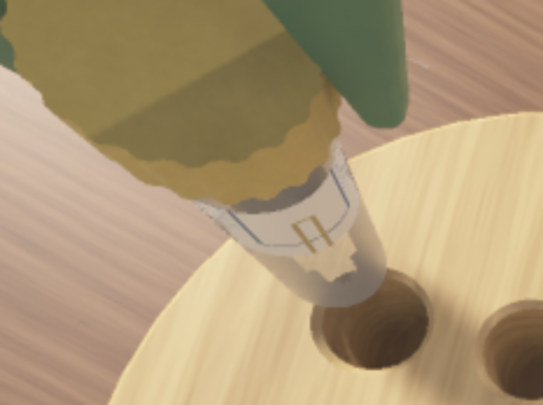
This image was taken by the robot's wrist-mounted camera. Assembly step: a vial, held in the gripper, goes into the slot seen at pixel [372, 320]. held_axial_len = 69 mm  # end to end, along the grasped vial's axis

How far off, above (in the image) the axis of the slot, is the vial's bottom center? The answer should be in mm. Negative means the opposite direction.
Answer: 8.5
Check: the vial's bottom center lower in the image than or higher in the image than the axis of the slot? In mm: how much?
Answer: 8.5 mm higher
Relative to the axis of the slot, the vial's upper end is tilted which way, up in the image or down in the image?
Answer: Down
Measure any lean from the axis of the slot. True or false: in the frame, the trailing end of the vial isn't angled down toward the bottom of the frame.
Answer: False
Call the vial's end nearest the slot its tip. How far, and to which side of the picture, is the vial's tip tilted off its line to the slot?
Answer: 14° to the left
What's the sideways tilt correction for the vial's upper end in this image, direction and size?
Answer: Left, 14°
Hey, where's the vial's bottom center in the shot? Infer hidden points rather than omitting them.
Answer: [332, 260]
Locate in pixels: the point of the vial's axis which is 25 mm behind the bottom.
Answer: [299, 214]
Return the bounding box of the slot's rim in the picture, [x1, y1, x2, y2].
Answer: [318, 274, 425, 367]
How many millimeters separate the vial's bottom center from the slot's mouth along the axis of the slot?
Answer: 5.0 mm
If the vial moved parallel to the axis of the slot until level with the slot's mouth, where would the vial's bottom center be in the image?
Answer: [345, 272]
